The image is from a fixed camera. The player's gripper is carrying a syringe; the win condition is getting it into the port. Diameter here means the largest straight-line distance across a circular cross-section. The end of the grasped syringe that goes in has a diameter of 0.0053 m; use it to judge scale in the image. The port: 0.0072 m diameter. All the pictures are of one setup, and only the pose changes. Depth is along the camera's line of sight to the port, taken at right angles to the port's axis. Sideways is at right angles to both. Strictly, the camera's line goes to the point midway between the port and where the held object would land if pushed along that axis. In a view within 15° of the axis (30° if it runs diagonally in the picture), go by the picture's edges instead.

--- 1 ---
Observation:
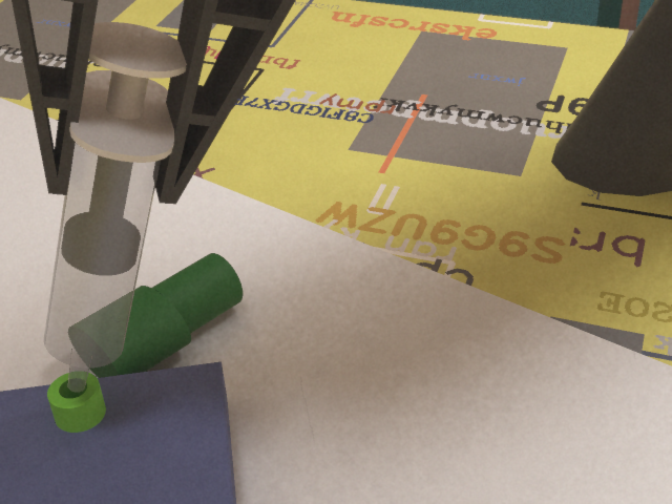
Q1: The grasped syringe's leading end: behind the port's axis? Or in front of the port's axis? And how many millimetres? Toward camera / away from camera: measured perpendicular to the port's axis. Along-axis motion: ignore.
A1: 1.2 mm in front
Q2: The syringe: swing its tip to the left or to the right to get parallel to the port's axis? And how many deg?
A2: 18.4 deg right
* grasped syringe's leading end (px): (76, 386)
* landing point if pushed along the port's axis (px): (77, 390)
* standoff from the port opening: 1.4 mm

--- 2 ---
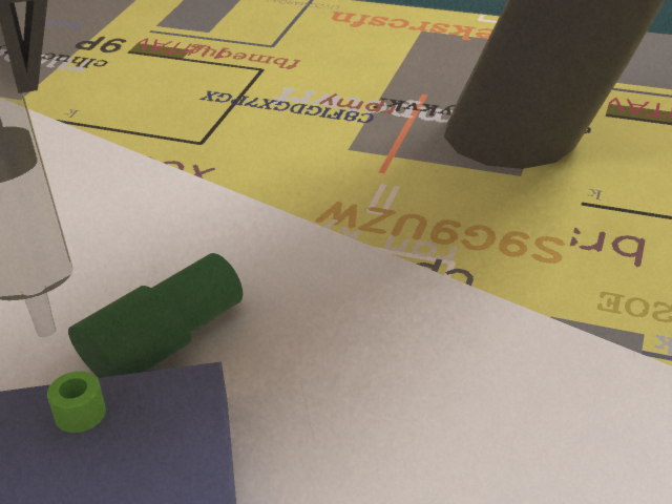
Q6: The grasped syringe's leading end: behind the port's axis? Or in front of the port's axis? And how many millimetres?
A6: 9.4 mm in front
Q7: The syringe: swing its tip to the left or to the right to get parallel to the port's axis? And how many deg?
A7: 0.6 deg left
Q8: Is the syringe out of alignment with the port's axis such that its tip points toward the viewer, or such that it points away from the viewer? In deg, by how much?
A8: 10.4 deg toward
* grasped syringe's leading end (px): (46, 332)
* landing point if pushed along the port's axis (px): (71, 415)
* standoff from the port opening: 28.2 mm

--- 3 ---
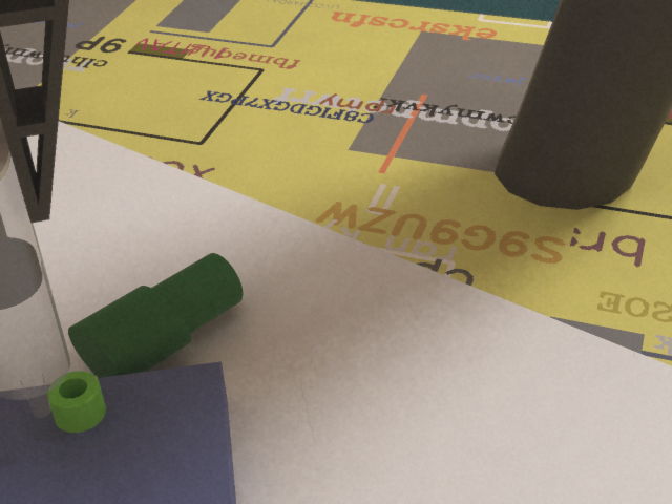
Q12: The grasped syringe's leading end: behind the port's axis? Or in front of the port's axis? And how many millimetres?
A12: 8.6 mm in front
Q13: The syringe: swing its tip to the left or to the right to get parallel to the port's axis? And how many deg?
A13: 0.4 deg right
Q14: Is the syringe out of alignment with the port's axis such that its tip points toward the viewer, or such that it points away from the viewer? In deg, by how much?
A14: 1.6 deg away
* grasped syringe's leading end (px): (42, 411)
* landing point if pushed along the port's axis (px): (45, 422)
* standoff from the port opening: 3.9 mm

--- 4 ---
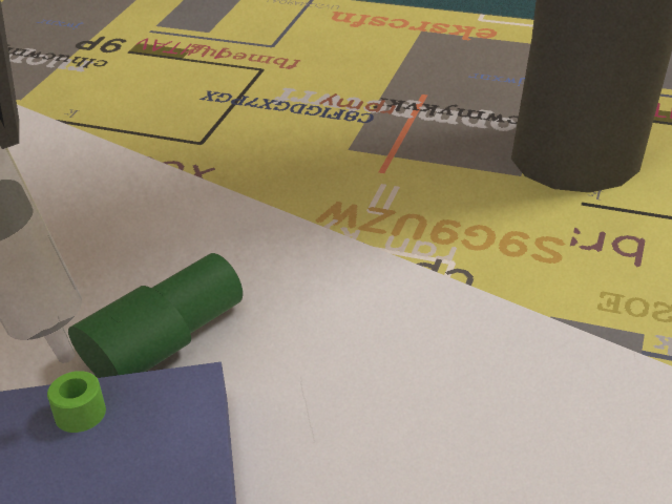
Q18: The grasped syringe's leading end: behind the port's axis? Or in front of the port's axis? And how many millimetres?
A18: 0.5 mm in front
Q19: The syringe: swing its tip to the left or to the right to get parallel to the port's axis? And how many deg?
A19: 9.4 deg left
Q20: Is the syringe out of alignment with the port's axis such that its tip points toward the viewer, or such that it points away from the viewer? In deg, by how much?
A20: 6.1 deg toward
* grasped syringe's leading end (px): (67, 357)
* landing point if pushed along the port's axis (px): (76, 388)
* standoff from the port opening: 11.2 mm

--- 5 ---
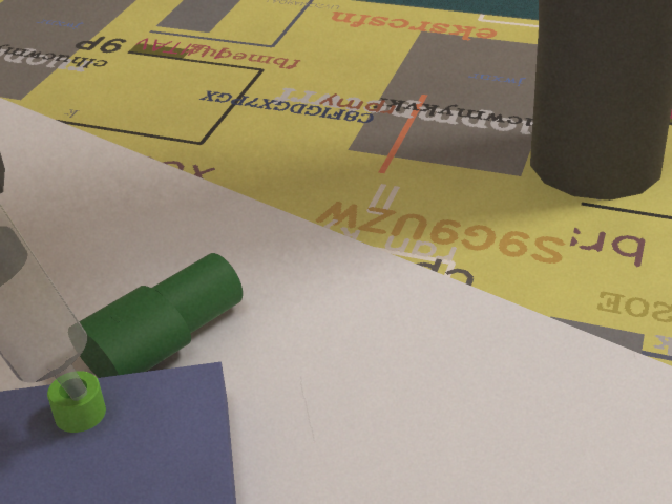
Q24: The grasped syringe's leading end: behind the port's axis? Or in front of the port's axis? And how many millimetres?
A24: 5.3 mm in front
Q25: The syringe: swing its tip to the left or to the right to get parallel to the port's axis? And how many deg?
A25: 15.1 deg left
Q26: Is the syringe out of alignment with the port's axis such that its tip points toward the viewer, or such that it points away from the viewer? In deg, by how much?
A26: 8.1 deg toward
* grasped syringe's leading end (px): (79, 394)
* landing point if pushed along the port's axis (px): (81, 400)
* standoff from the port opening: 2.3 mm

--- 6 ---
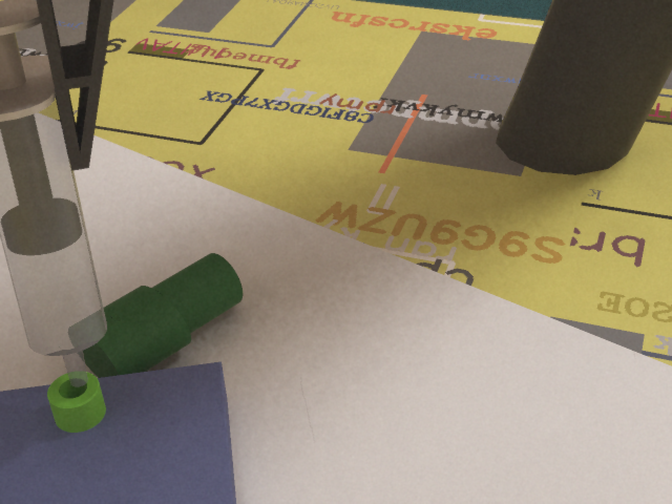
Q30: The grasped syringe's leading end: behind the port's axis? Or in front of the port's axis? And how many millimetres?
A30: 1.8 mm in front
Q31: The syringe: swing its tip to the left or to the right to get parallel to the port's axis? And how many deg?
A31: 1.9 deg right
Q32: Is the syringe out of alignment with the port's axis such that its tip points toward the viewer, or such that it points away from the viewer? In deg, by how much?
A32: 9.2 deg toward
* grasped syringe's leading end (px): (79, 381)
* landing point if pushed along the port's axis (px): (81, 390)
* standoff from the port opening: 3.2 mm

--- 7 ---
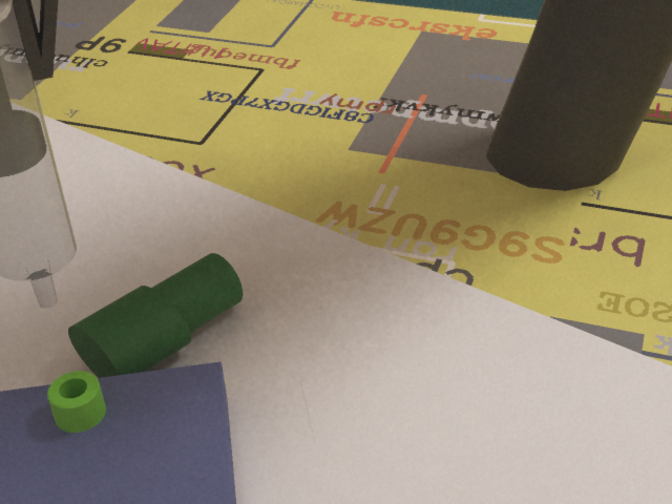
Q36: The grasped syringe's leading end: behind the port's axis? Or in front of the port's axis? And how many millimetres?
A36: 0.0 mm
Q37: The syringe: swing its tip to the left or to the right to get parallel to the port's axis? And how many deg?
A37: 0.0 deg
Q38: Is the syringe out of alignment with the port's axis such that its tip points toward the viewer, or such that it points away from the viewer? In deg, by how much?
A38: 0.0 deg
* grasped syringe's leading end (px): (48, 302)
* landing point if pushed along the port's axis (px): (73, 388)
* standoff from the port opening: 29.1 mm
